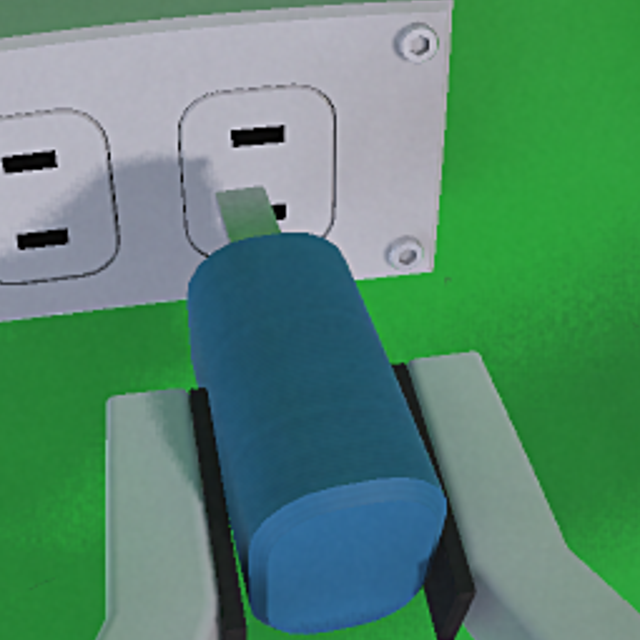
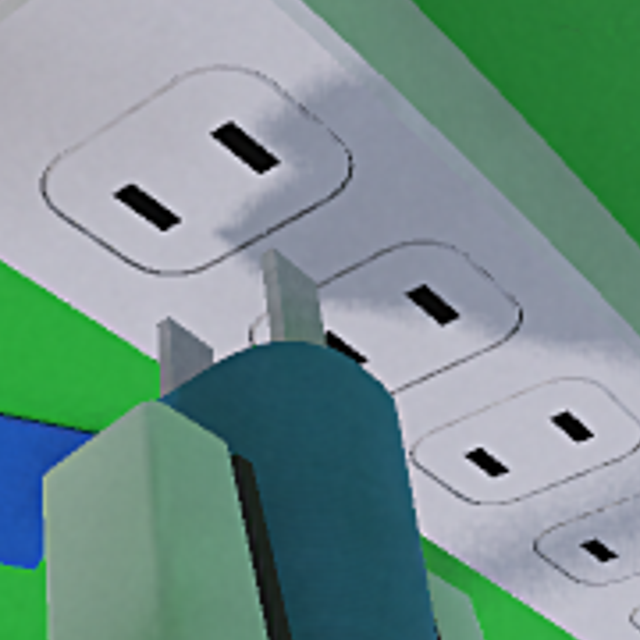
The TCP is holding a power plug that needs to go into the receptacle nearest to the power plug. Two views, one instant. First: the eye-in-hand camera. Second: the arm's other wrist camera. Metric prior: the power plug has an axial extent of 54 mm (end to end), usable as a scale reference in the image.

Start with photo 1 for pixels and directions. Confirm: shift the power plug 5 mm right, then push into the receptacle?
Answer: No. Swing the power plug's tail end 7 degrees toward the camera, pivoting on its leading end. Then make that move, and push it straight in.

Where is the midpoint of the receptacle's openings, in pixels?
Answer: [259, 175]

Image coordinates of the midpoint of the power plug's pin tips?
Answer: [239, 230]

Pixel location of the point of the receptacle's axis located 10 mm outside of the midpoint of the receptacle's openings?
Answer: [271, 211]

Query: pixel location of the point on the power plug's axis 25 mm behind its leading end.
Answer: [283, 364]

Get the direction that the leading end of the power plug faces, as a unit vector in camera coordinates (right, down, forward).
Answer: [-0.17, -0.70, 0.69]

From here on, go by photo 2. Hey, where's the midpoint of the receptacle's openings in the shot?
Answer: [195, 178]

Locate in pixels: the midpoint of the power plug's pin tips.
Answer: [235, 300]

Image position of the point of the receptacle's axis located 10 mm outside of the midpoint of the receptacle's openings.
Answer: [195, 256]

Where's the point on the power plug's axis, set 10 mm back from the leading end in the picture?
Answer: [243, 380]

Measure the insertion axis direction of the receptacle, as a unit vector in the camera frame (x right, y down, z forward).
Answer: [0.02, -0.85, 0.52]

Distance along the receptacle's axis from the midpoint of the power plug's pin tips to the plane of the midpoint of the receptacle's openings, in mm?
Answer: 13 mm

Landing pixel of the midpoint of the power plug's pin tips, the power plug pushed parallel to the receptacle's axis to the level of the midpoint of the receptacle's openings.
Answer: [233, 200]

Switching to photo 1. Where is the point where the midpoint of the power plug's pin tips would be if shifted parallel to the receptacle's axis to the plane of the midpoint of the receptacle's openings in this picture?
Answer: [226, 183]
